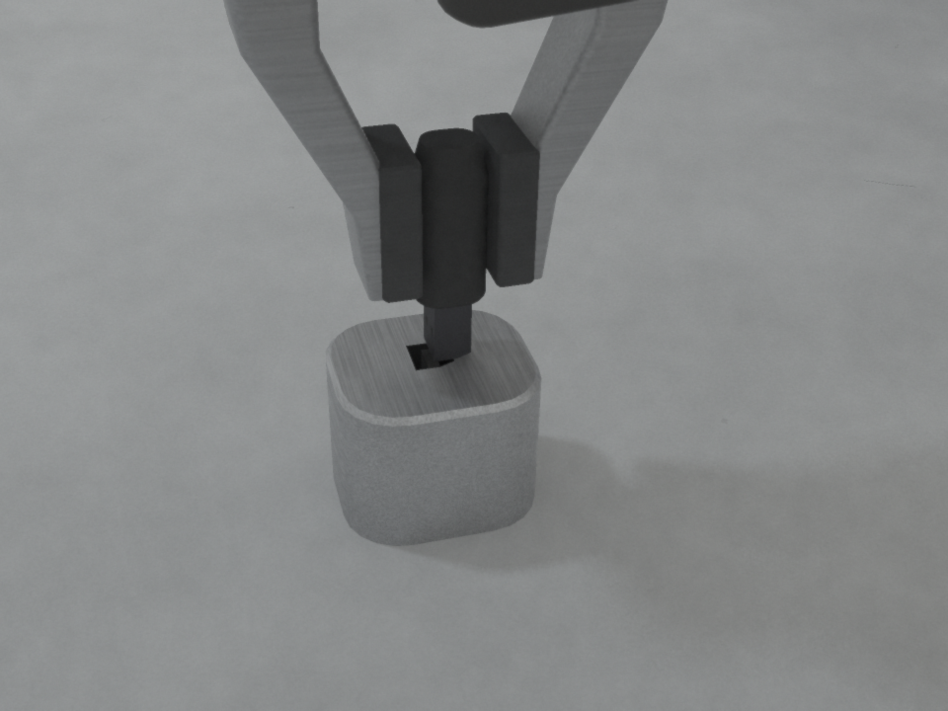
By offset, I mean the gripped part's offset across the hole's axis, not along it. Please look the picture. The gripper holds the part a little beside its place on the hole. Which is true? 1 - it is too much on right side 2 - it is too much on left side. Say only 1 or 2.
1
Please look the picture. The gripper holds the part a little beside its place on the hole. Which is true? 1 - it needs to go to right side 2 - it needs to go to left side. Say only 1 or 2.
2
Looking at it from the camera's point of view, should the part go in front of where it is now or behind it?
front
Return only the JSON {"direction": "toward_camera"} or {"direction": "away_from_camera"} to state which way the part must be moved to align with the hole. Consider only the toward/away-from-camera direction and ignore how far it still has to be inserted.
{"direction": "toward_camera"}
